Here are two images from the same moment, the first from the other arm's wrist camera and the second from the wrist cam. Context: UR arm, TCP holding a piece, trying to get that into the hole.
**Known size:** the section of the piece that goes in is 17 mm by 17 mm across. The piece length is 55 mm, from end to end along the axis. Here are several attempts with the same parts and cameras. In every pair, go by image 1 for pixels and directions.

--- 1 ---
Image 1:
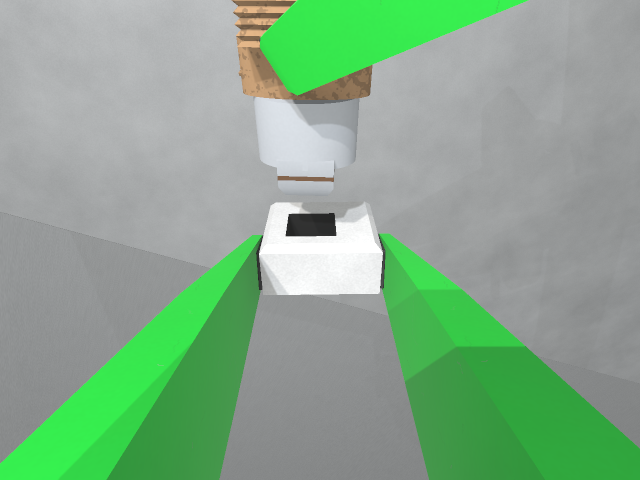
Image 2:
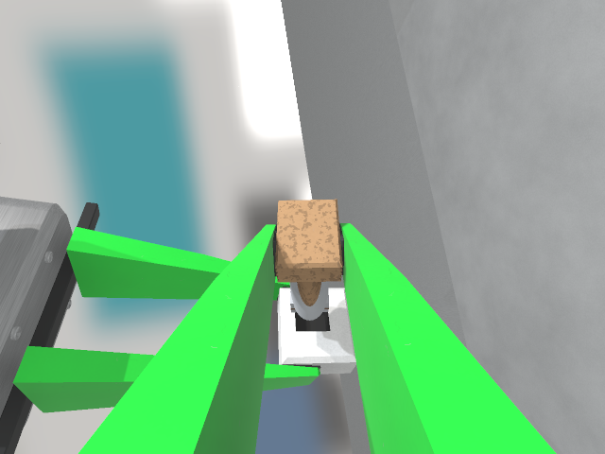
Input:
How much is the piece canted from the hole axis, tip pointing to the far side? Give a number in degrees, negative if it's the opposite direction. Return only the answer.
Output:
+8.6
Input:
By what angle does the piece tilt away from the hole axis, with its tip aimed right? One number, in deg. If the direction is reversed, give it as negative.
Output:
-0.4
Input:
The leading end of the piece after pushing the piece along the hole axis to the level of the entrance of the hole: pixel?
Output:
(309, 228)
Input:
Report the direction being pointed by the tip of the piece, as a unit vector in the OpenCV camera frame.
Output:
[0.00, 0.78, 0.62]

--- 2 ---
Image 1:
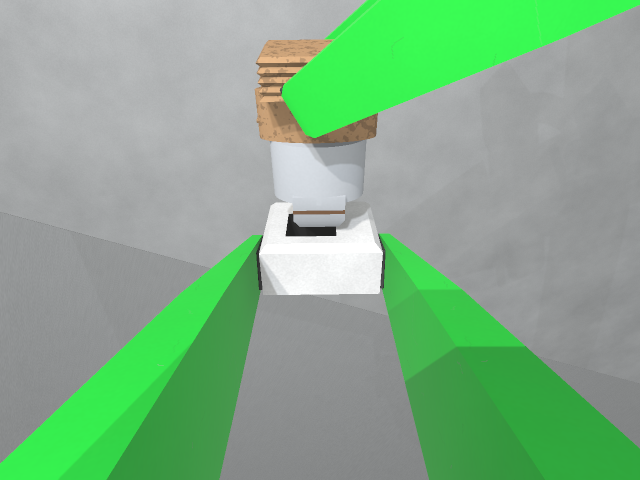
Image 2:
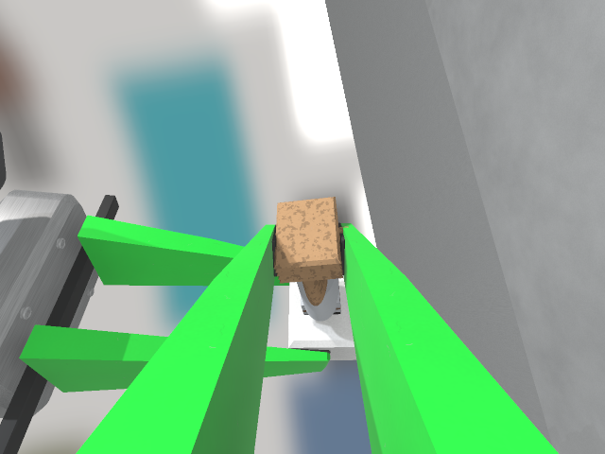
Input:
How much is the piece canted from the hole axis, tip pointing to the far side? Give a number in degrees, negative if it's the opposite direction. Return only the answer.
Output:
+7.1
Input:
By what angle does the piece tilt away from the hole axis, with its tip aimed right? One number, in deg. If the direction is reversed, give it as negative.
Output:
+0.1
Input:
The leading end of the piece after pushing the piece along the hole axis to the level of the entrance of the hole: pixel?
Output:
(319, 223)
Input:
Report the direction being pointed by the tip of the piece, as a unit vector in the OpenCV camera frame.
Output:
[0.01, 0.80, 0.60]

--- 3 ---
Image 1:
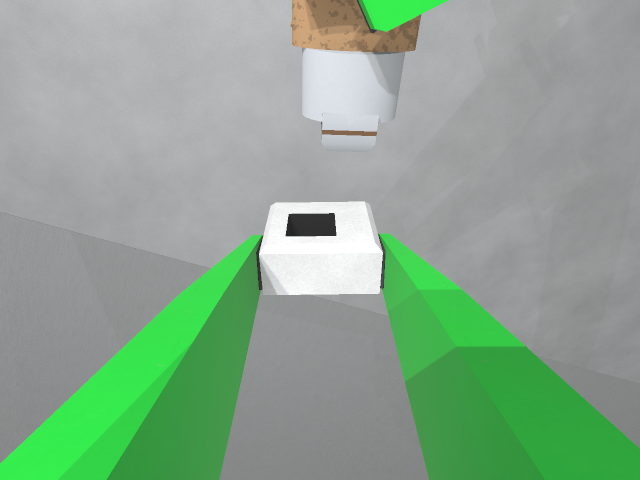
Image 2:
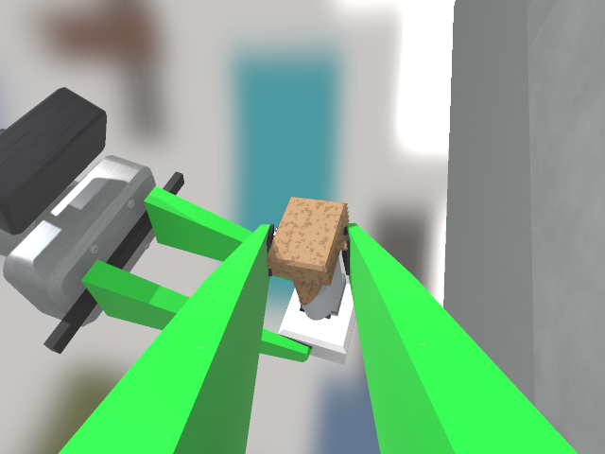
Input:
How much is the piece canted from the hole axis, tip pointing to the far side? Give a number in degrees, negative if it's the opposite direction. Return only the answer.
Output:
+7.8
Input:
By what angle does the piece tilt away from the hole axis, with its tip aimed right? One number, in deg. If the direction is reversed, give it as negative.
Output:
-3.0
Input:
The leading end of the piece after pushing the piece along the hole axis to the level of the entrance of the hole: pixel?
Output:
(344, 215)
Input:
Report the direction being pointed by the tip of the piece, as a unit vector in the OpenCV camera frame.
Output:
[-0.04, 0.79, 0.61]

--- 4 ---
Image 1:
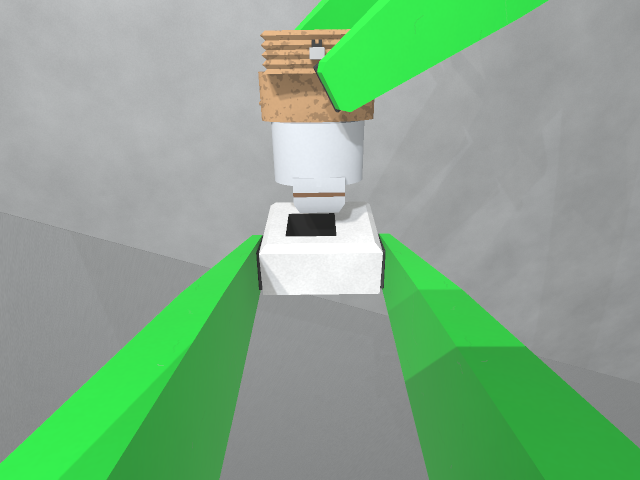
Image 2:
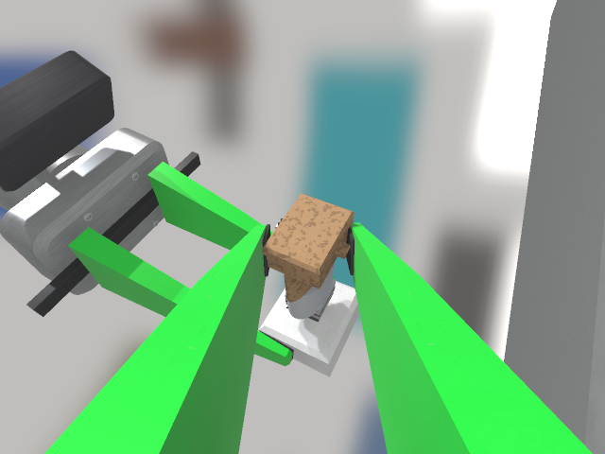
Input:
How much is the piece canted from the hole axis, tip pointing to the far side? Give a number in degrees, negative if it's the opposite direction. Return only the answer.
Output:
-3.9
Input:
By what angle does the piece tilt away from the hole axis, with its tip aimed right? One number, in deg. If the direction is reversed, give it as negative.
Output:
0.0
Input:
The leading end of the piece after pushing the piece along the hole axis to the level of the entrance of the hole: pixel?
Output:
(319, 221)
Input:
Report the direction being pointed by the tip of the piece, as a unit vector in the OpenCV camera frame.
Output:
[0.01, 0.90, 0.44]

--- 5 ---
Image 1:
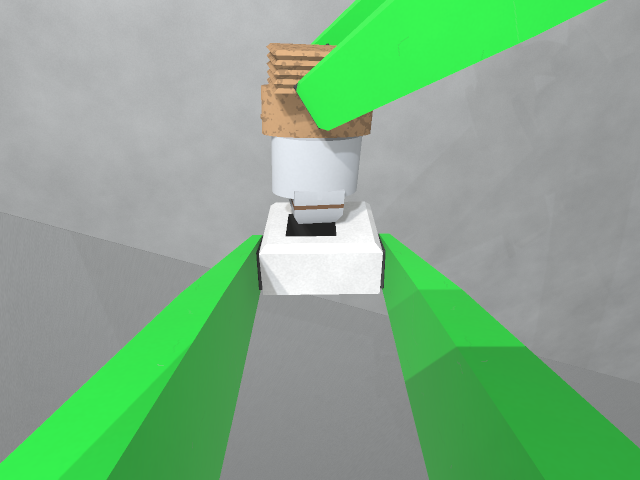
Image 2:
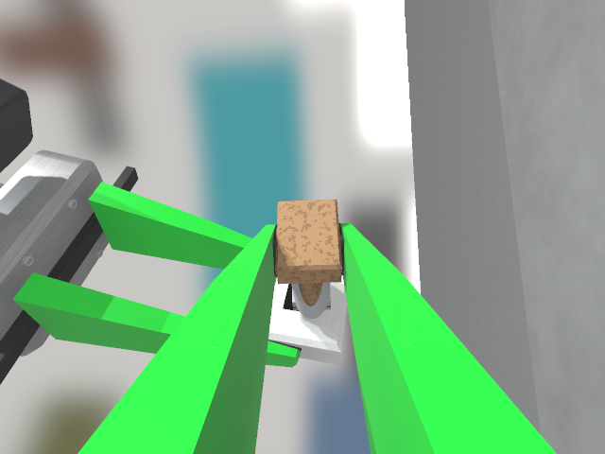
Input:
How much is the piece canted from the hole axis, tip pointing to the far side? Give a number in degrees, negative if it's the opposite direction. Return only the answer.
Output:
+0.7
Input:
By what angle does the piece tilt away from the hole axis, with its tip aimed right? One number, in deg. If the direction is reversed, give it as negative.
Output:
-3.6
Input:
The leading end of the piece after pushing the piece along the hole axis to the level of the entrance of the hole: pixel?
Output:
(313, 219)
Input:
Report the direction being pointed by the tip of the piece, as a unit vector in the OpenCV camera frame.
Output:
[-0.05, 0.86, 0.51]

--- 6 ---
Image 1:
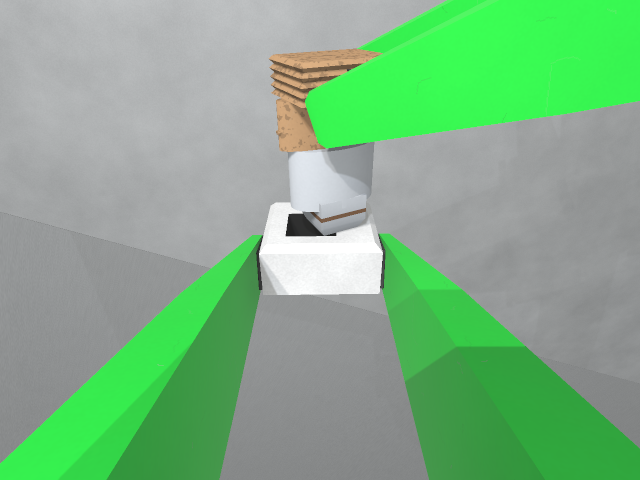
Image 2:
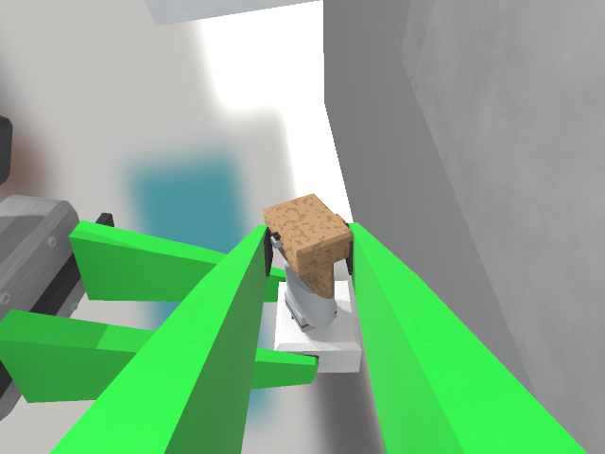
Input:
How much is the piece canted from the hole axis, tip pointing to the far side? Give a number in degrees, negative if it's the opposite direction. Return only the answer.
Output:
+1.4
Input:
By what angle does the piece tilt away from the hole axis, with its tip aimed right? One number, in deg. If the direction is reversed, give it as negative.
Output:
0.0
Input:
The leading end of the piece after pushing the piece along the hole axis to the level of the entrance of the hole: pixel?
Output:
(331, 223)
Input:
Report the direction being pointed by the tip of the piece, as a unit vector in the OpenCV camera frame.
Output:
[0.01, 0.85, 0.52]
